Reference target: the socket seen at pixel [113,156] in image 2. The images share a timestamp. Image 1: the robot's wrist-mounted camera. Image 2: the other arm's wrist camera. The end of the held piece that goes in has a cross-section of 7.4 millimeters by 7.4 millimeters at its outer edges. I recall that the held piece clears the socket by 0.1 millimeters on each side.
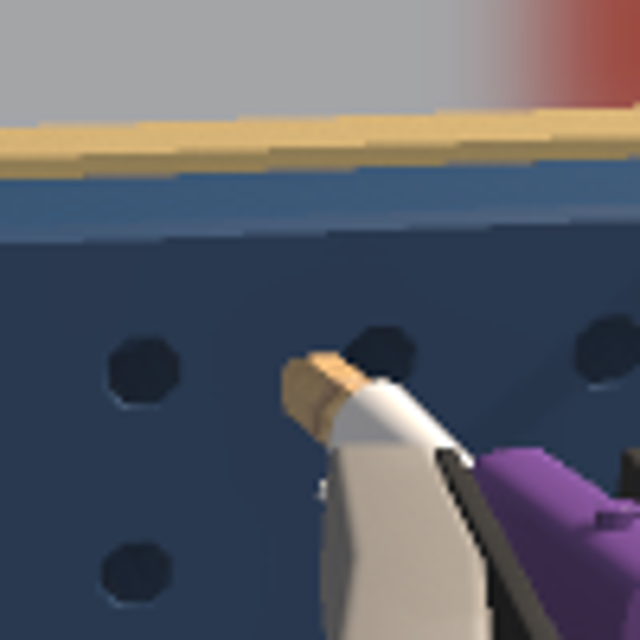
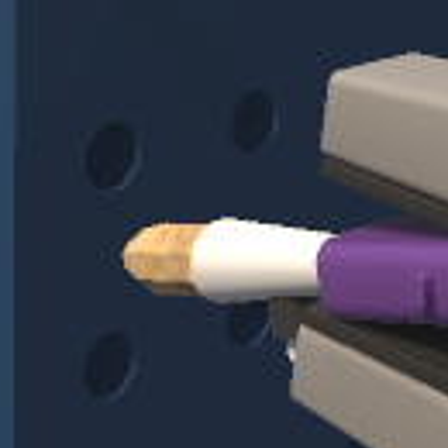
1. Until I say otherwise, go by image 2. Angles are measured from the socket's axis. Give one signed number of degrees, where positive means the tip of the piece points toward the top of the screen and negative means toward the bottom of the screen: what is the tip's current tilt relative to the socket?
-12
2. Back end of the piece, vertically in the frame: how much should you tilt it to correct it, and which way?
12°, down
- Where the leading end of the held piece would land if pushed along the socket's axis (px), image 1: (284, 354)
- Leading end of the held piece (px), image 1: (298, 374)
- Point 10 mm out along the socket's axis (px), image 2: (173, 174)
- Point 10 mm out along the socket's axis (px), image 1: (411, 401)
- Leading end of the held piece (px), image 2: (135, 257)
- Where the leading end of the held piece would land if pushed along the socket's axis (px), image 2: (103, 246)
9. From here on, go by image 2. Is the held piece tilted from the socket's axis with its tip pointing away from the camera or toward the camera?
Away
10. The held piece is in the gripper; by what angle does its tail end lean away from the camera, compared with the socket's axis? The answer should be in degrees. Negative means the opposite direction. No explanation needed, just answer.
-5
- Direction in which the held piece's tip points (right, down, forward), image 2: [-0.71, 0.08, 0.70]
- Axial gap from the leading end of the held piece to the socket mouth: 5.5 mm
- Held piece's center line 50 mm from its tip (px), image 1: (612, 623)
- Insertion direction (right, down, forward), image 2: [-0.72, -0.13, 0.68]
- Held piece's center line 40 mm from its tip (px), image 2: (407, 266)
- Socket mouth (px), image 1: (380, 362)
